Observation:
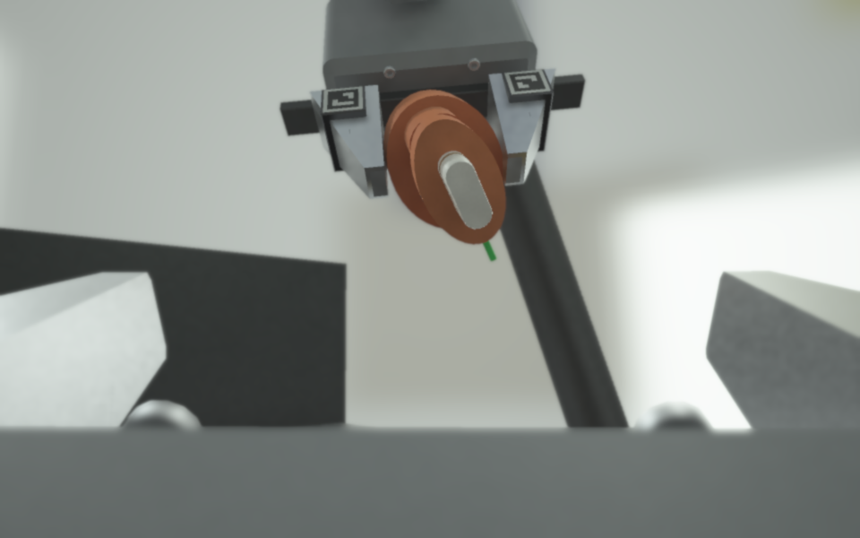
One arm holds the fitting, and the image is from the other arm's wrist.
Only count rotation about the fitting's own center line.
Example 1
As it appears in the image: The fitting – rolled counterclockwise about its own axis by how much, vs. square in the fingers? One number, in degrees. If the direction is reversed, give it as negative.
20

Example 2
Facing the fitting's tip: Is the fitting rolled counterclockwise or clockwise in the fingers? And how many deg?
20° counterclockwise

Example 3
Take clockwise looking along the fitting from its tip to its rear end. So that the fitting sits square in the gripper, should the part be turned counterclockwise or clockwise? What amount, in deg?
20° clockwise

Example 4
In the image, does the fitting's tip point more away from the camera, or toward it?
Toward
